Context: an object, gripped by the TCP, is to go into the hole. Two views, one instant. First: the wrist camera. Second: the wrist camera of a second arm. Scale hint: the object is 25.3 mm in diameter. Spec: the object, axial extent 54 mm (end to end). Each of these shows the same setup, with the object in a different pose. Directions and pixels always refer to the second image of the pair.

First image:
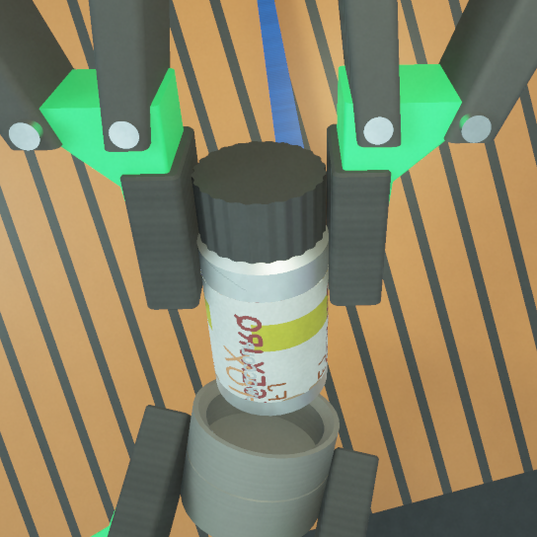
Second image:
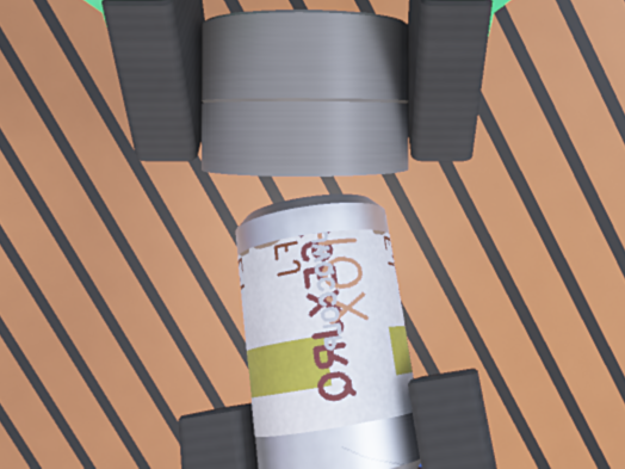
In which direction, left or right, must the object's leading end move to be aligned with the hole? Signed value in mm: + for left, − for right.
+1
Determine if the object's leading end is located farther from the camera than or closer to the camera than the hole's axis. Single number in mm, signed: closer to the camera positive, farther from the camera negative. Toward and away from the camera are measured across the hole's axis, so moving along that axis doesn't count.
-2
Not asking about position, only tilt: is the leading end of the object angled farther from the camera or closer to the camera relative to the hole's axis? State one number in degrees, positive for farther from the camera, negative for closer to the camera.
+19.4
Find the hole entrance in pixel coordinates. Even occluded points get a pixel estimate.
[306, 168]

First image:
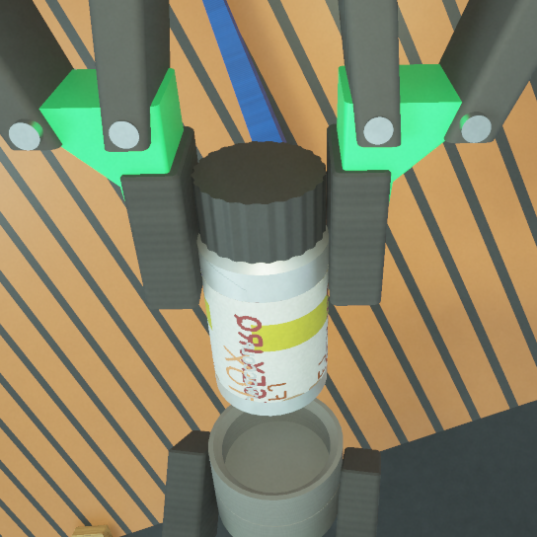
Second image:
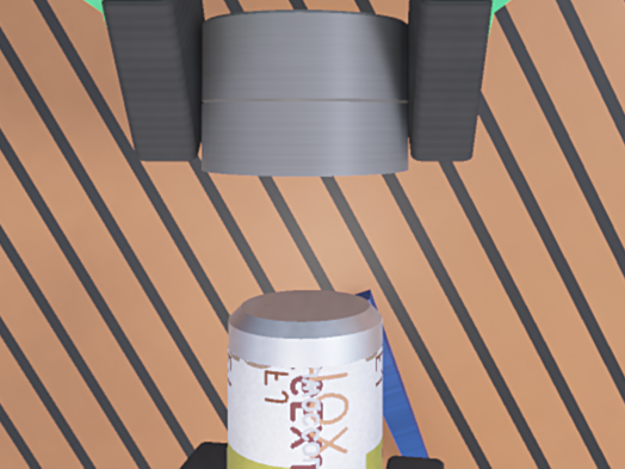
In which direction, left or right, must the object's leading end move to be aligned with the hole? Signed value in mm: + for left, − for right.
0
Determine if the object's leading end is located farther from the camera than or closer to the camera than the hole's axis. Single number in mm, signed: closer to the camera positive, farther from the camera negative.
0
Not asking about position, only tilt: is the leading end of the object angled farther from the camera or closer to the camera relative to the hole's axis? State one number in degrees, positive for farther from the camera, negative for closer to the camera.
0.0
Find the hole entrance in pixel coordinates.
[306, 168]

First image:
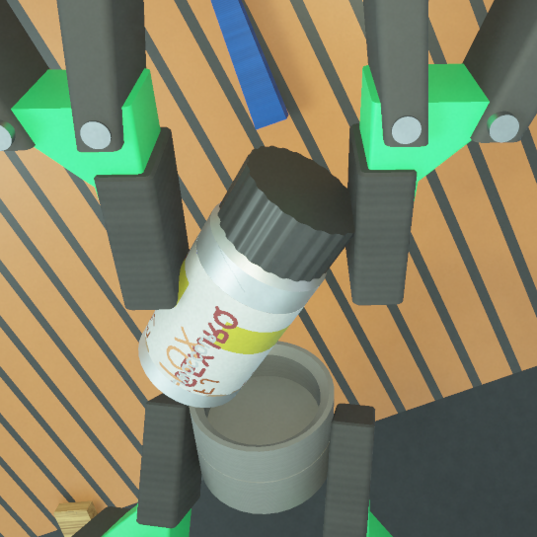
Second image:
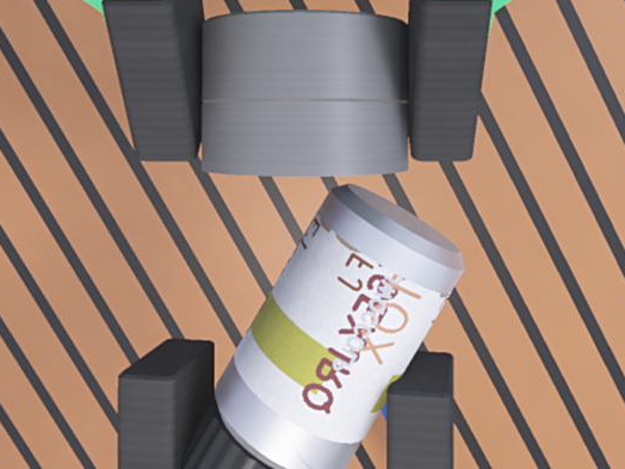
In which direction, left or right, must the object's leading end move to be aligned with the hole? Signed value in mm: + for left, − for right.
+16
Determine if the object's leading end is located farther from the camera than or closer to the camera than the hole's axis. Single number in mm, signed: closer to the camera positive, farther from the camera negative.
+1
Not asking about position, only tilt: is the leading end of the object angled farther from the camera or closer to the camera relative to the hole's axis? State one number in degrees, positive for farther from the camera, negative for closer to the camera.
-2.9
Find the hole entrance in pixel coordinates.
[306, 168]

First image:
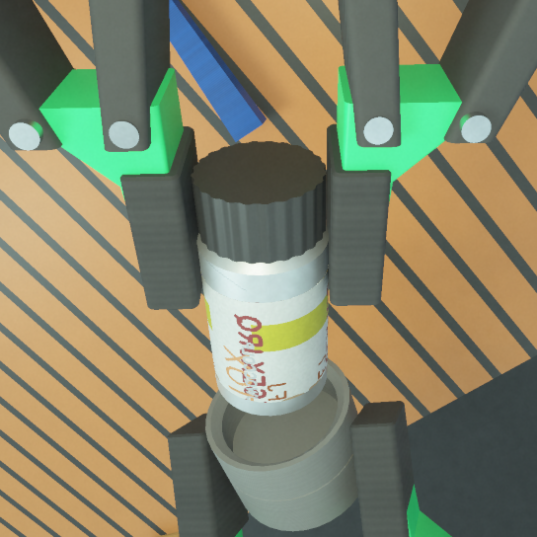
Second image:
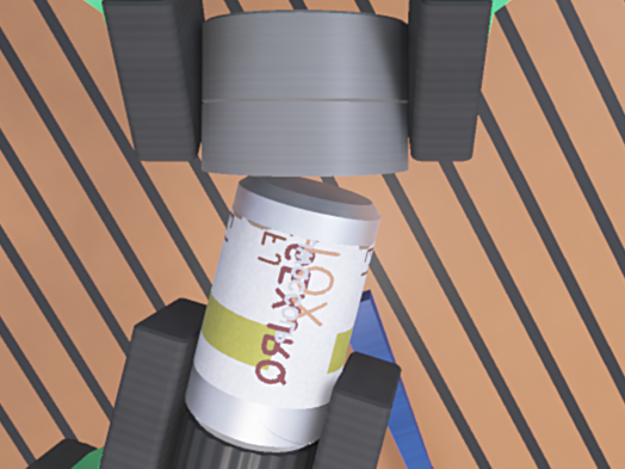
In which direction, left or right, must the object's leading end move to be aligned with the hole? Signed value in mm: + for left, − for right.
+1
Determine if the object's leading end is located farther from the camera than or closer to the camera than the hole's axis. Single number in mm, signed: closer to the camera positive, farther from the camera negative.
-5
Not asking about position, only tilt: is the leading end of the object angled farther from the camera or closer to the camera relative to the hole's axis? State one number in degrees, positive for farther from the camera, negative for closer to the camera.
-2.9
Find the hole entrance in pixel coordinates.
[306, 168]
